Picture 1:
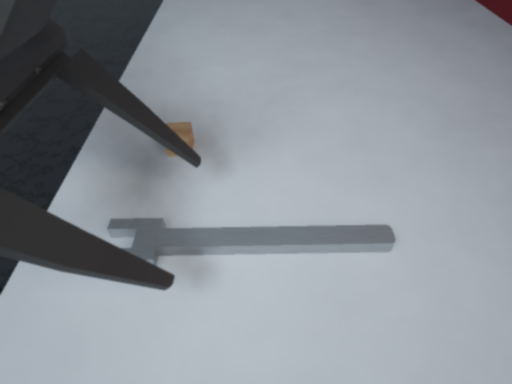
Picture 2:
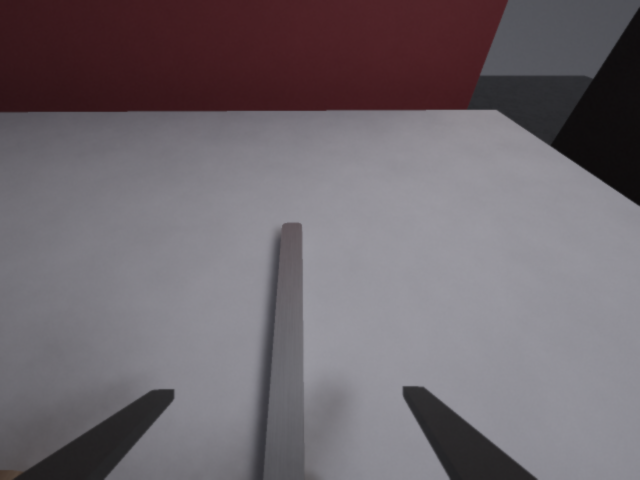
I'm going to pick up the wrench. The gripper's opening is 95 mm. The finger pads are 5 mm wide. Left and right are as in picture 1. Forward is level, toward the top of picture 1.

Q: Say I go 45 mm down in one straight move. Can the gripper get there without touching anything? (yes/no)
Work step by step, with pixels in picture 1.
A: Path of the gripper's tip: (187, 213) to (197, 255)
Height above the table: 39 mm to -7 mm
After 38 mm, a finger hits the table at (182, 311).
Answer: no
